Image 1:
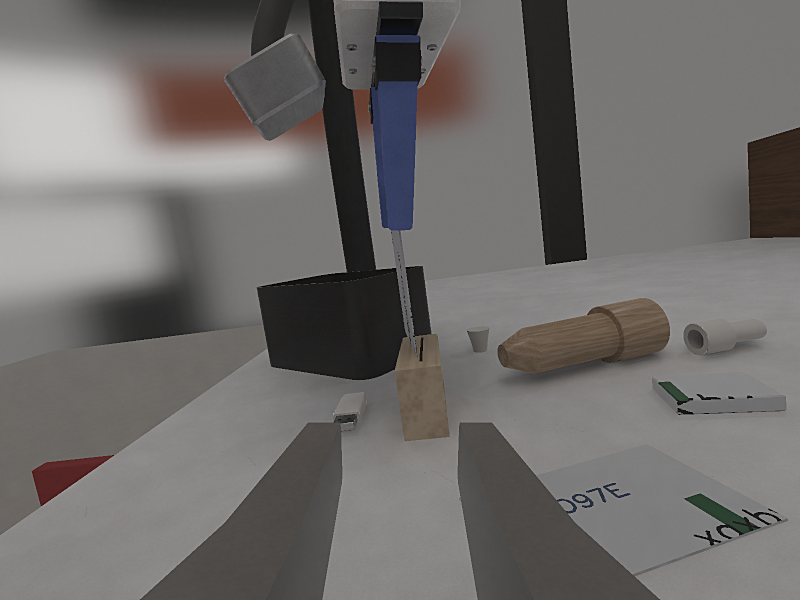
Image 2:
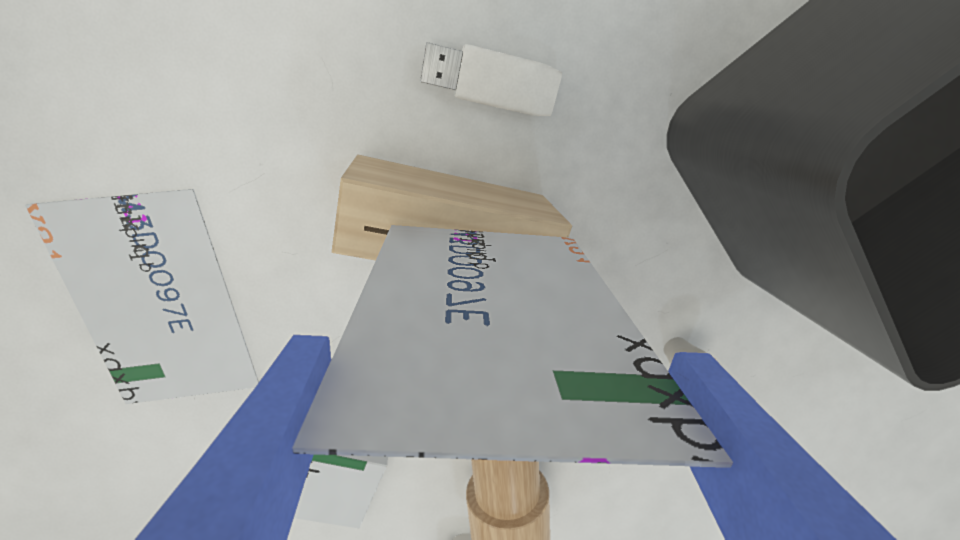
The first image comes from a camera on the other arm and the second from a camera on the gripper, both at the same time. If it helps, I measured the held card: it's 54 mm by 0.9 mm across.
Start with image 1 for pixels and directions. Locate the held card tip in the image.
(410, 342)
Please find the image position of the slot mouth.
(421, 348)
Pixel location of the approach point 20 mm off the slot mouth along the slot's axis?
(417, 314)
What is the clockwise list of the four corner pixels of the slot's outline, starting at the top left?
(420, 337), (423, 337), (422, 360), (419, 361)
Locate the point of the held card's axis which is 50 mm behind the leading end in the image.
(399, 259)
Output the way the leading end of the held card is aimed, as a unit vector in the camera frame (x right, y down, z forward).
[0.14, 0.97, 0.21]
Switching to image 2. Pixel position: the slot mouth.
(455, 245)
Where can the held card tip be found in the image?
(483, 232)
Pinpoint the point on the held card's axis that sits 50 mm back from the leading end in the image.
(497, 314)
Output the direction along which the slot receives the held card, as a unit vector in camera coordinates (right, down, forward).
[-0.12, -0.41, 0.90]
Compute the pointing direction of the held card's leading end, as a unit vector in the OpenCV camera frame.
[-0.05, -0.40, 0.92]
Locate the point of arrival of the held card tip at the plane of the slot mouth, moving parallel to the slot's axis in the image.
(482, 230)
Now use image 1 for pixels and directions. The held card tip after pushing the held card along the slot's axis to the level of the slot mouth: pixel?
(411, 346)
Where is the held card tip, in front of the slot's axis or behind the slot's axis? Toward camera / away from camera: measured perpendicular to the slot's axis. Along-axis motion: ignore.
Behind
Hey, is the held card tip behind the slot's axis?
Yes
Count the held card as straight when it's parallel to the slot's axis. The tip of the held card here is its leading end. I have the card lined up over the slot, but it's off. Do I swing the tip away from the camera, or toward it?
Toward the camera.
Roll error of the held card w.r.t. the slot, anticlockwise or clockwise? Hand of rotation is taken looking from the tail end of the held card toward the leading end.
Anticlockwise
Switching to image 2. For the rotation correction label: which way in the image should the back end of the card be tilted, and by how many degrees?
Right, 4°
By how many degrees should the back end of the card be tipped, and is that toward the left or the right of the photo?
4°, toward the right.
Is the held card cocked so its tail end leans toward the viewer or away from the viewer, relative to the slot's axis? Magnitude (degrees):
Toward, 2 degrees
